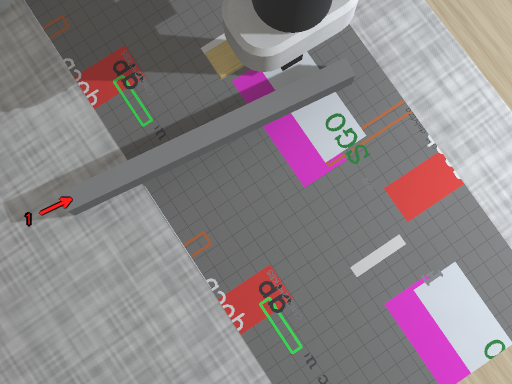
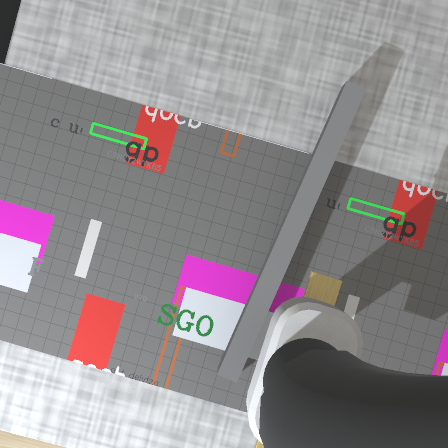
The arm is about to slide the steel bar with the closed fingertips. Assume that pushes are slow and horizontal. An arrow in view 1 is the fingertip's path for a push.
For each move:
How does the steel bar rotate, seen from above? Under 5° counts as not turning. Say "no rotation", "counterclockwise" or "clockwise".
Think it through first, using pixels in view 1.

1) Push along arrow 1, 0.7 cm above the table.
Center of mass: [210, 136]
Path: [41, 213] to [70, 199]
Looking along the push, its line passes 0.4 cm left of the center of mass.
That leaves almost no lever to turn it.
Answer: no rotation
